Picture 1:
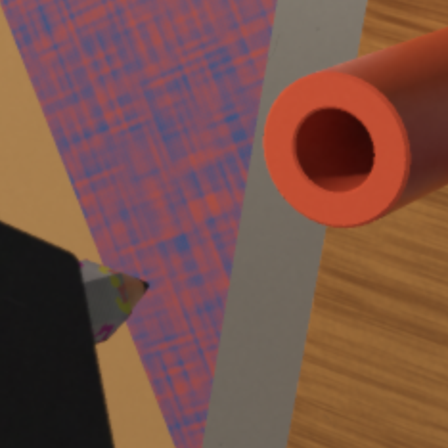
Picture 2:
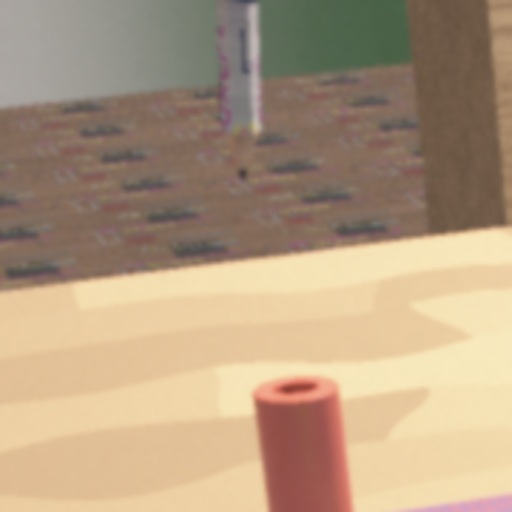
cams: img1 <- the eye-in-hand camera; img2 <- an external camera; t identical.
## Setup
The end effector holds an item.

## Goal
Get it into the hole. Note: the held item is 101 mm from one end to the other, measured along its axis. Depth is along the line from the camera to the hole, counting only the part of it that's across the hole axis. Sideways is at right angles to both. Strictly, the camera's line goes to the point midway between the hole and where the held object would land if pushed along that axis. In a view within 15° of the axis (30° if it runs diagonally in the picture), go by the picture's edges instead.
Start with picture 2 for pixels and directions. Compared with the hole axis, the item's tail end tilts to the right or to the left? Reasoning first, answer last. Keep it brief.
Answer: Leading end at [243, 179]
20 mm back along its center line: [239, 71]
If it were straight, that would be at [228, 70]
The difference has a component of 10.3 px to the right
At about 5.44 px/mm, that's 10.3 / 5.44 = 1.9 mm
Its tail end leans asin(1.9 / 20) = 5° that way, so its leading end points to the left
Answer: right
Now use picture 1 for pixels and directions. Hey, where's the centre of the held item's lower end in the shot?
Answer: [145, 285]
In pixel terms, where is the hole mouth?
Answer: [333, 150]
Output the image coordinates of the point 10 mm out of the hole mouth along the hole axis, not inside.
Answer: [290, 168]
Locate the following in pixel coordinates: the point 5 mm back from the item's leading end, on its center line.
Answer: [119, 293]
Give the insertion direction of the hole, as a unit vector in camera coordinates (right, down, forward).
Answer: [0.62, -0.14, 0.77]
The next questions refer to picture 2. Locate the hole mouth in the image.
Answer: [295, 387]
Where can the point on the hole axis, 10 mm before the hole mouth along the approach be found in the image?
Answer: [289, 337]
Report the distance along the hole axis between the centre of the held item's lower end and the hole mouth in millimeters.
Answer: 40.5 mm
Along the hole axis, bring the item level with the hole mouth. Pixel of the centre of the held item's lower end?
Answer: [270, 389]
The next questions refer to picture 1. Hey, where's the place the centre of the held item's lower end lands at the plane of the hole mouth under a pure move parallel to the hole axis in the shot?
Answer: [339, 196]
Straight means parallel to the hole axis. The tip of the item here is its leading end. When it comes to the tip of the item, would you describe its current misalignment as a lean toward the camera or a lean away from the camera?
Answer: Away
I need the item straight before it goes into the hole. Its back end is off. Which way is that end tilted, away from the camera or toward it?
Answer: Toward the camera.
